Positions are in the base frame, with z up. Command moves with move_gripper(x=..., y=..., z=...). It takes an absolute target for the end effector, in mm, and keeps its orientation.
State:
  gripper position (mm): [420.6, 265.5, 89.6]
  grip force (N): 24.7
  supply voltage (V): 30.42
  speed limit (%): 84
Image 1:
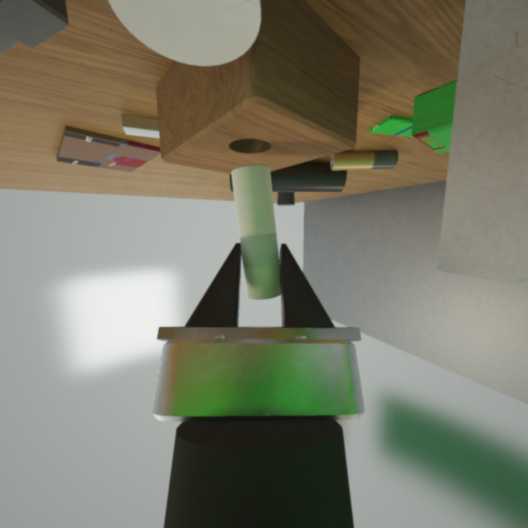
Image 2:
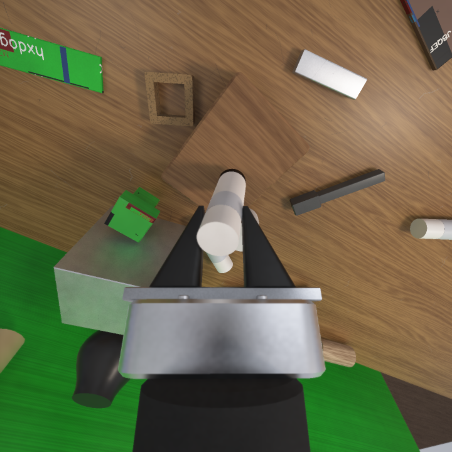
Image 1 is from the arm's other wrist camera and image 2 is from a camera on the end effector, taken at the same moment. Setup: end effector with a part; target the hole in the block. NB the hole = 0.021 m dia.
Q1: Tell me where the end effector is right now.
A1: [420.6, 265.5, 89.6]
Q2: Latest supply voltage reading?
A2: 30.42 V
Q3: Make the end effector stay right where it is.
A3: move_gripper(x=420.6, y=265.5, z=89.6)
